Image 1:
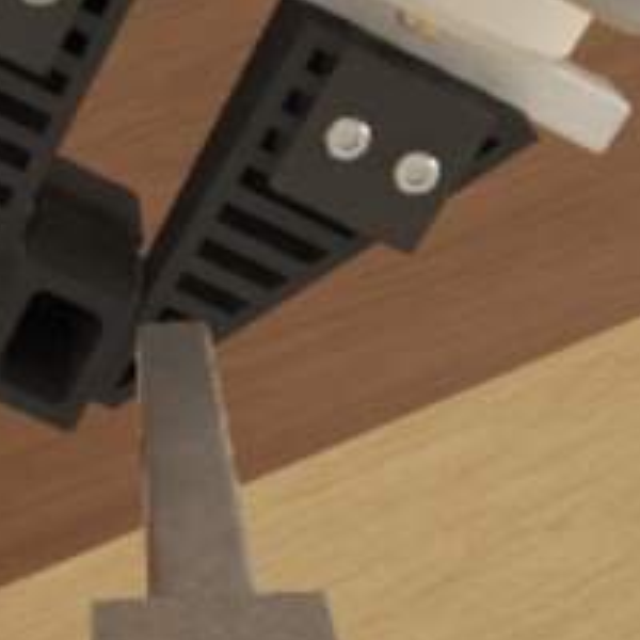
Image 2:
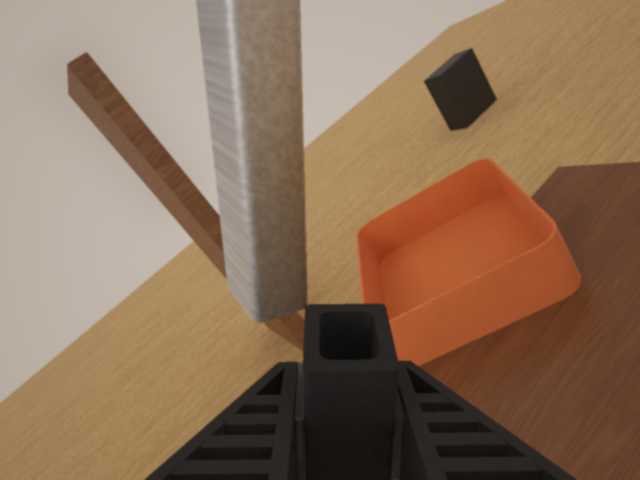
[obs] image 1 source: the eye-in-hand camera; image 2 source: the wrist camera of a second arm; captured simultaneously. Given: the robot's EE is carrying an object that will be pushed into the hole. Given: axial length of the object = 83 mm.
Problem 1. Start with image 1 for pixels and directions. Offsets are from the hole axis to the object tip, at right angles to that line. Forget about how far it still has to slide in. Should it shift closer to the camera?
No
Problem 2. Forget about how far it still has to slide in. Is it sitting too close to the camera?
Yes
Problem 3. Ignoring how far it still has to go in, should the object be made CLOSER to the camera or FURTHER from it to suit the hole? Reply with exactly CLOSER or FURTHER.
FURTHER
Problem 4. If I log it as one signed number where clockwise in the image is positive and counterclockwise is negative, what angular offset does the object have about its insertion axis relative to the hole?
-29°
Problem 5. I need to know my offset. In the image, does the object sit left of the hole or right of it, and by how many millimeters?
Right of it, 12.6 mm
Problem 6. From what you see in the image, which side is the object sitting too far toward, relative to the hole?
The right
